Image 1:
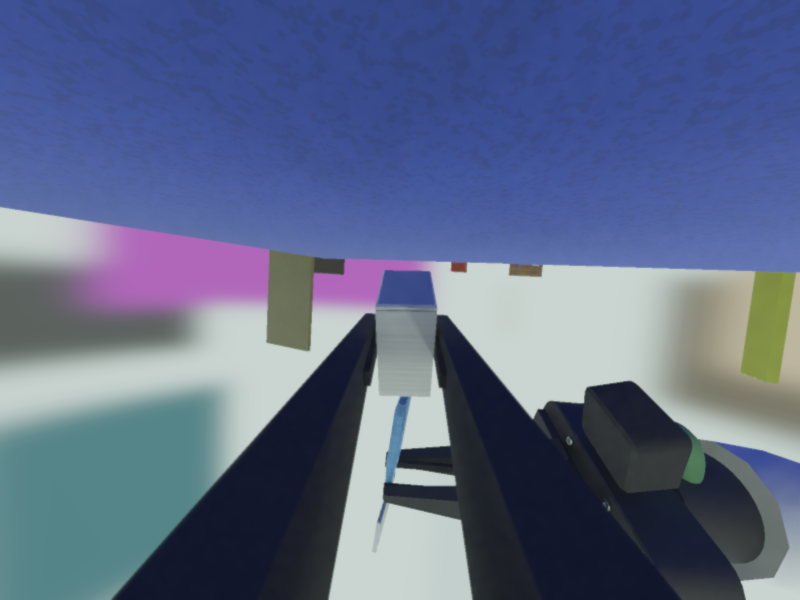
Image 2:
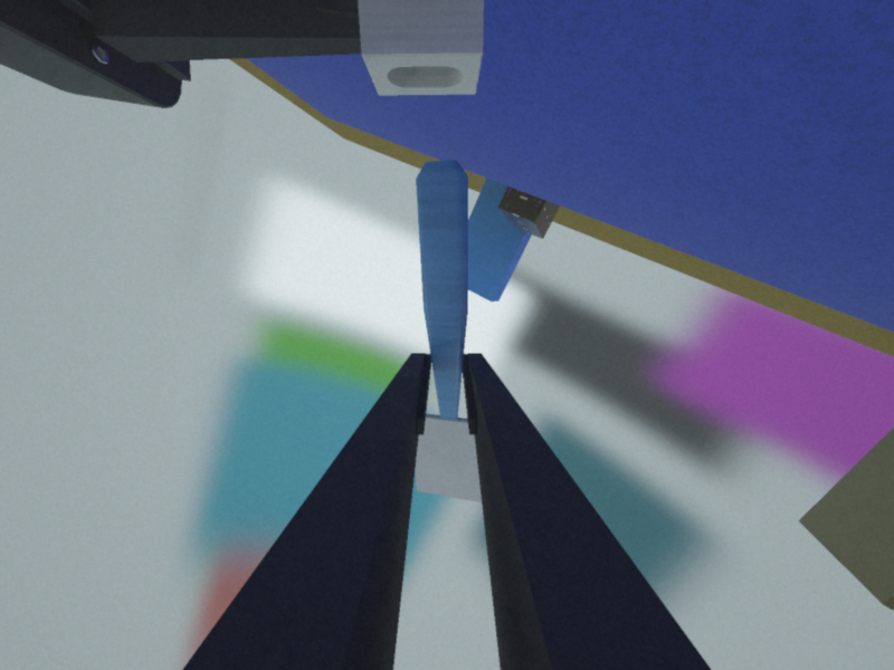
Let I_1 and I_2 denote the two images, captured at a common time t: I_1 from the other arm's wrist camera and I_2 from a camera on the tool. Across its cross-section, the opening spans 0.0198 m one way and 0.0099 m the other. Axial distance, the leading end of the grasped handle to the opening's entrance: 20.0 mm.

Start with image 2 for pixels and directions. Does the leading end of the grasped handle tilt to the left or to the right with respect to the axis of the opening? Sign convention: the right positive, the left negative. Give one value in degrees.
-1.2

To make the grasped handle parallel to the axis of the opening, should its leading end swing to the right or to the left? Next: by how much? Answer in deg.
right, 1.2°

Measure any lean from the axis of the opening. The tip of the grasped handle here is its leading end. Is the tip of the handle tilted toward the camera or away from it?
toward

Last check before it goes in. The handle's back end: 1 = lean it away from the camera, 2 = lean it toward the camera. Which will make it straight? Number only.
2

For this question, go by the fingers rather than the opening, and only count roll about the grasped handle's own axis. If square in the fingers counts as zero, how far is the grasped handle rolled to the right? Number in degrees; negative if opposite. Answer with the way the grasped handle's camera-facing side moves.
-13.7

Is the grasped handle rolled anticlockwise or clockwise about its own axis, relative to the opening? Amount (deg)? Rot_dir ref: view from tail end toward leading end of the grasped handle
anticlockwise, 13.8°

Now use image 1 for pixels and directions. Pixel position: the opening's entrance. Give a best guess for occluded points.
[405, 369]

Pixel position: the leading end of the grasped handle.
[404, 397]

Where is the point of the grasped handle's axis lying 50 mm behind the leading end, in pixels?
[393, 460]

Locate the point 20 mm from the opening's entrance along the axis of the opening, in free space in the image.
[404, 404]

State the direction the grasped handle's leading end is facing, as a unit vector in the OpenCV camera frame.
[0.12, -0.87, -0.49]

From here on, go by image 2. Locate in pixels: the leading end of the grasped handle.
[441, 161]

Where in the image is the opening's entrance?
[424, 77]

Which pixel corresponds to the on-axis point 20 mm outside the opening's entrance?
[427, 161]

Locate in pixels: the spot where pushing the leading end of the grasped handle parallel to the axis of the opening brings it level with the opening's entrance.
[439, 77]

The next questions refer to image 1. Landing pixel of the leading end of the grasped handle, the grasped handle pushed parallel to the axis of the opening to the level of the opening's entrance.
[405, 363]
